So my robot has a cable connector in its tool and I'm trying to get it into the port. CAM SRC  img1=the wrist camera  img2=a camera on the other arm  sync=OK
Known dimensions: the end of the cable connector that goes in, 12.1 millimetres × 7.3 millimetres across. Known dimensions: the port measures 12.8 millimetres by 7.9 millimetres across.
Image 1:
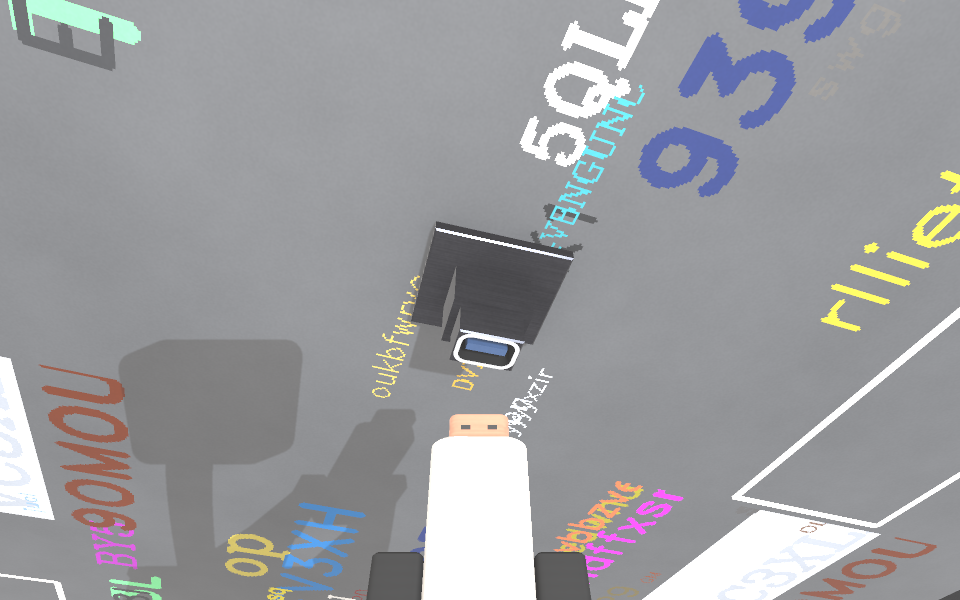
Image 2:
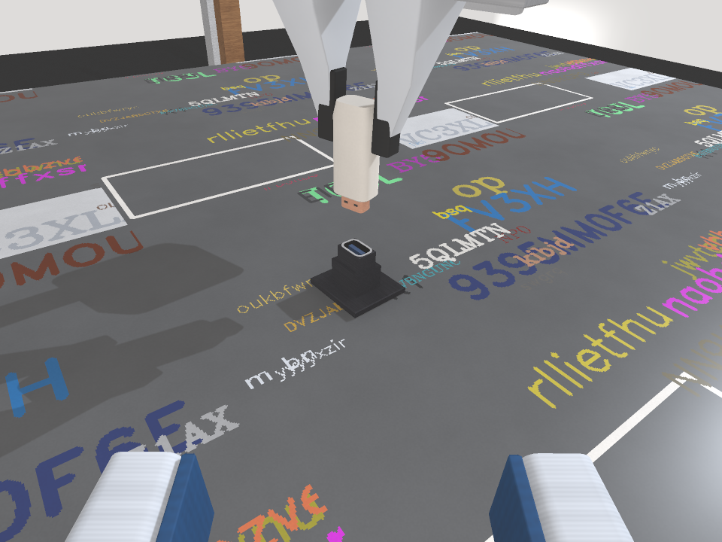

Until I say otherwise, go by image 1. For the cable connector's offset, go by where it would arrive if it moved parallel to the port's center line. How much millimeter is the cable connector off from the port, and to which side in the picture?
1.6 mm to the left

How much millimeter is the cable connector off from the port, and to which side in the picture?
1.6 mm to the left

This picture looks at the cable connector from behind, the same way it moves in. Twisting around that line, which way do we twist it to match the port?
Clockwise.
